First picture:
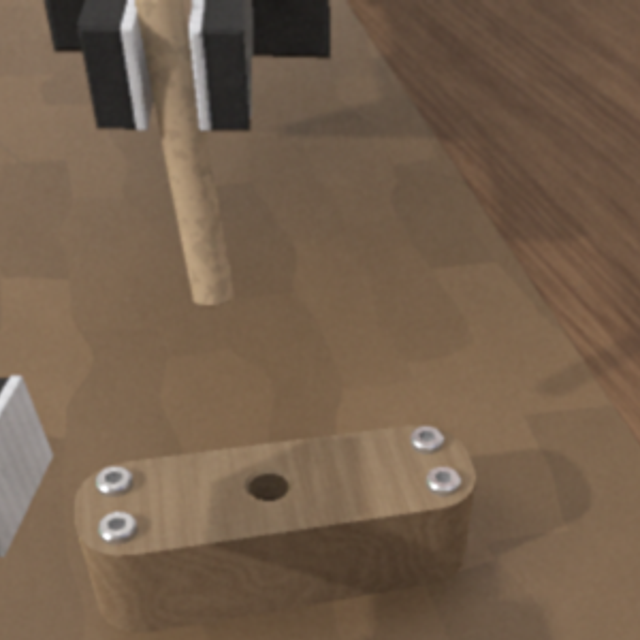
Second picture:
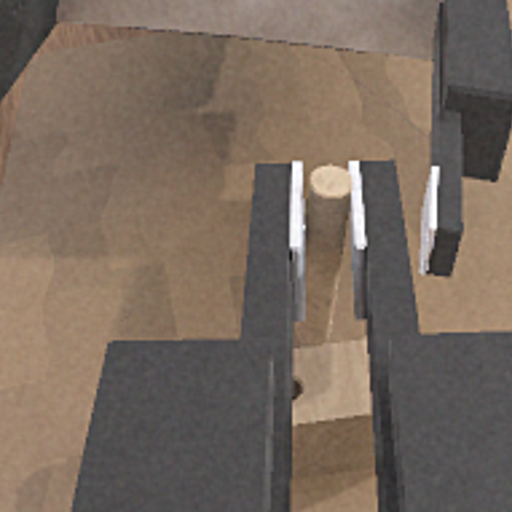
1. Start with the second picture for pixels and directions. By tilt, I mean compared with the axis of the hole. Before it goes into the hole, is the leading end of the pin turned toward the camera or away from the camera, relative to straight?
away
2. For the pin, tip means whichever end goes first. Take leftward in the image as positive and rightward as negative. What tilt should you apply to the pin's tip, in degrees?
-5°
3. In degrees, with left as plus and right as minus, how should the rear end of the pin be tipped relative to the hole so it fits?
+5°
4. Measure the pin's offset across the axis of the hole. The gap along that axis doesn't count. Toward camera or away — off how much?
10 mm toward the camera.
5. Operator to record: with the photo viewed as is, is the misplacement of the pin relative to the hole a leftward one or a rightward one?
Rightward
